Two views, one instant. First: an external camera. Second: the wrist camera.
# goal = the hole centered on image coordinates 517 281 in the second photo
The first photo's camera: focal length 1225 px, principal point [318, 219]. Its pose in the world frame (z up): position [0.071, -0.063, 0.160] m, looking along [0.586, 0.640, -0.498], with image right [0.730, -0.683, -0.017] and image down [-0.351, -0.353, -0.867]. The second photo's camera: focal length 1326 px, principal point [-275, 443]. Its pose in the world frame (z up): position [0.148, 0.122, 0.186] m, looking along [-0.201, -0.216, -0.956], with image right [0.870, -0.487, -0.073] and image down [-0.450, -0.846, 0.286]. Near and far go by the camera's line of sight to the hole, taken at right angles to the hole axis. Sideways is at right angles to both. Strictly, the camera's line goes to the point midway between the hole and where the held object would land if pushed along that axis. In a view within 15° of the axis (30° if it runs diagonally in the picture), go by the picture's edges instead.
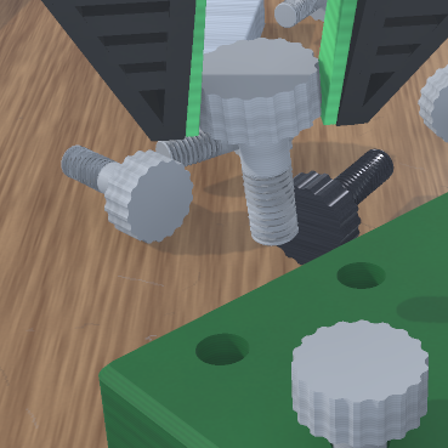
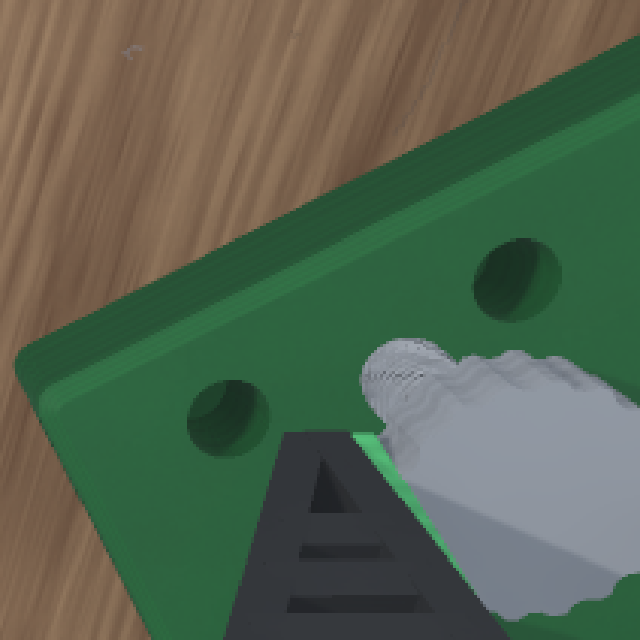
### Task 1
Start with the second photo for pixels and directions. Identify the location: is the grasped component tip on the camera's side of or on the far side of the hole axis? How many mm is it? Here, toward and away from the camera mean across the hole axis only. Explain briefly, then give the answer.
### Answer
The second photo: tip at [403, 376], hole at [517, 281]
The first photo: tip at [274, 232], hole at [361, 275]
Let g be the gap along the axis, d the offset away from the second photo's camera, and s the offset downward in the second photo
s ≈ 12.6 mm
In the second photo it looks -4.9 mm out along the axis: 0.47 g + 0.88 d - 0.07 s = -4.9
In the first photo it looks 7.0 mm out along the axis: 0.84 g - 0.07 d - 0.53 s = 7.0
Solving: g = 15.2 mm, d = -12.7 mm
Answer: Camera's side, 12.7 mm
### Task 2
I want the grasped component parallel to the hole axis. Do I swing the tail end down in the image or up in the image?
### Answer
Up
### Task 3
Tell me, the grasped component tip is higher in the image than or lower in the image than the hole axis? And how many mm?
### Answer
Lower, 12.6 mm
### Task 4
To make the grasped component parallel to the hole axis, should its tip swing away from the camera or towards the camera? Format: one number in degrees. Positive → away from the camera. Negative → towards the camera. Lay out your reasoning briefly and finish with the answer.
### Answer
Tip at [403, 376]
30 mm back along its center line: [531, 502]
If it were straight, that would be at [574, 473]
The difference has a component of 18.3 px towards the camera
At about 13.19 px/mm, that's 18.3 / 13.19 = 1.4 mm
Its tail end leans asin(1.4 / 30) = 3° that way, so its tip points away from the camera
Answer: -3
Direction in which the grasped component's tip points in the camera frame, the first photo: [0.08, 0.81, 0.58]
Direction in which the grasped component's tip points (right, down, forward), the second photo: [0.16, -0.36, 0.92]
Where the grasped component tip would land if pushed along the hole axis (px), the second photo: [344, 342]
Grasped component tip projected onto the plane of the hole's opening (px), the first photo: [277, 309]
